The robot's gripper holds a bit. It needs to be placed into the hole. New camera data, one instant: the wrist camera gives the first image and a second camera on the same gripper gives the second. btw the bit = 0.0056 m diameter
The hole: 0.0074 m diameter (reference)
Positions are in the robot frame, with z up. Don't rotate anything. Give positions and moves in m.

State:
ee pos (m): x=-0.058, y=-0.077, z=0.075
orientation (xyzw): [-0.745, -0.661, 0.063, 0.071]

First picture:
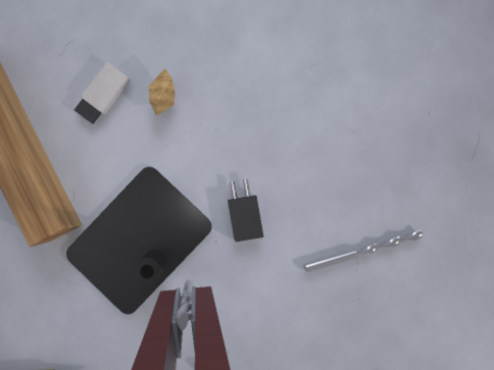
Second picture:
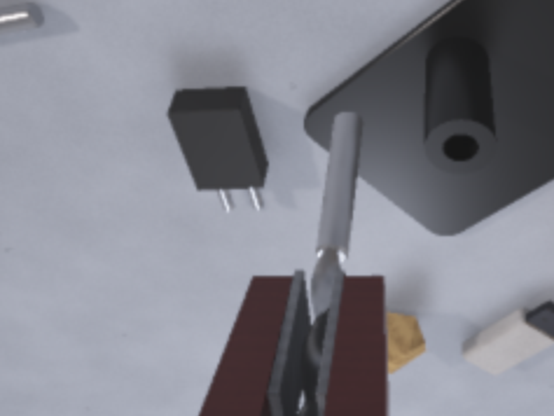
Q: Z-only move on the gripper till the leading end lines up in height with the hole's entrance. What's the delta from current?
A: x=0.000, y=0.000, z=-0.002

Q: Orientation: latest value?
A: [-0.745, -0.661, 0.063, 0.071]

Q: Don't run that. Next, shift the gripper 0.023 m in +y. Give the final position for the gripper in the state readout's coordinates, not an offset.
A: x=-0.058, y=-0.054, z=0.075
